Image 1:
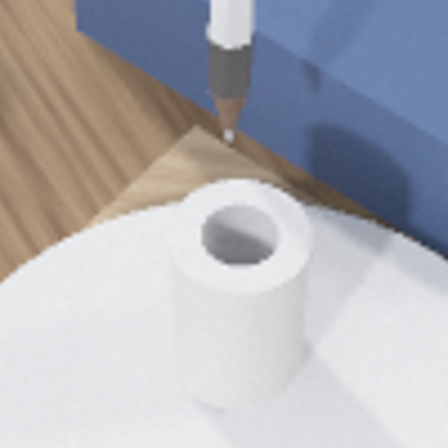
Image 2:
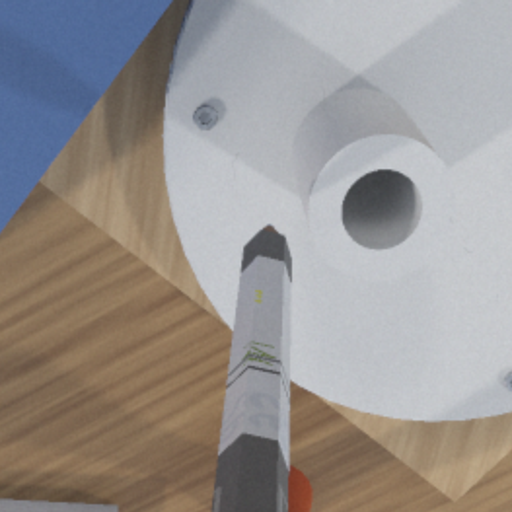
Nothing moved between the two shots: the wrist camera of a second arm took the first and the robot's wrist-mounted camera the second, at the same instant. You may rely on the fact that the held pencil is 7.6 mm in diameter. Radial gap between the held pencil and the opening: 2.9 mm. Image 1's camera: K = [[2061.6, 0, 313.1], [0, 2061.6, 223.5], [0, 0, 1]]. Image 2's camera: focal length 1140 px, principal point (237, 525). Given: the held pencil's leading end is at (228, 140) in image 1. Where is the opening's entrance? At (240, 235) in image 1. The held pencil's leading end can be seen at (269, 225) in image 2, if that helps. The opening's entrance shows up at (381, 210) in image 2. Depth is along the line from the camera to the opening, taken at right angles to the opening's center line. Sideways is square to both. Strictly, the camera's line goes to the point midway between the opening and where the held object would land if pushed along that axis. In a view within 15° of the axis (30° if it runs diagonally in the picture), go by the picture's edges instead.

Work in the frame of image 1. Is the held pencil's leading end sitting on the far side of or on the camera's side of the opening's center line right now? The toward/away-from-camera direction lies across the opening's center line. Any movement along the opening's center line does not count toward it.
Far side
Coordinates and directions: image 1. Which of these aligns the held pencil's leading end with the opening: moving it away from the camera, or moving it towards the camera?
Towards
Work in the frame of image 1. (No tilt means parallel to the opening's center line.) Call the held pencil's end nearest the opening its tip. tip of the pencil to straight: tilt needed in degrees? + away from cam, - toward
+5°
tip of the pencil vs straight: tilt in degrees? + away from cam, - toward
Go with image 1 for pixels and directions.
-5°
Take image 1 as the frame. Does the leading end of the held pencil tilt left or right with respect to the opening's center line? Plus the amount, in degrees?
Right, 1 degree
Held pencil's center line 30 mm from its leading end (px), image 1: (231, 7)
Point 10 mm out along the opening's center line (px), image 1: (242, 197)
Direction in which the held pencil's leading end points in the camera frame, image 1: [-0.05, 0.69, 0.73]
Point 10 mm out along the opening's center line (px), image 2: (391, 229)
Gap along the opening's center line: 3 mm
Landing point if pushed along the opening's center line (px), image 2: (268, 220)
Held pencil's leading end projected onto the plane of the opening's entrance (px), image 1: (228, 151)
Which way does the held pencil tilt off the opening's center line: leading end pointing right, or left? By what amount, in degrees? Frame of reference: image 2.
Right, 5 degrees
